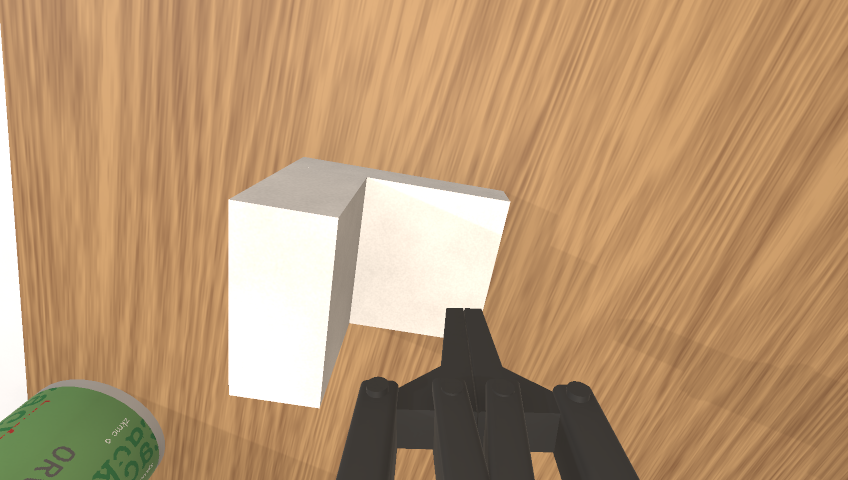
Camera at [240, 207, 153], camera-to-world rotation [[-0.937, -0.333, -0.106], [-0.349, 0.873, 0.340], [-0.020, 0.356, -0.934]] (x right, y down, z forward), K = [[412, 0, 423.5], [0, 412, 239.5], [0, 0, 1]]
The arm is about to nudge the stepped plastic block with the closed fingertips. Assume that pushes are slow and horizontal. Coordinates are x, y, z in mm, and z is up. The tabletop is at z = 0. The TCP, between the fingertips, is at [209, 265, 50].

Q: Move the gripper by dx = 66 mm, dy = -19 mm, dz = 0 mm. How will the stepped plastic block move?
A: It slides, and turns counterclockwise by about 35° (seen from above).

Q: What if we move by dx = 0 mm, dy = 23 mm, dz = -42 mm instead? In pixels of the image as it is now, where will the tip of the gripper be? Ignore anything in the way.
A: [434, 312]

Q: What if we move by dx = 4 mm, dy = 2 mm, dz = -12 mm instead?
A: [447, 303]
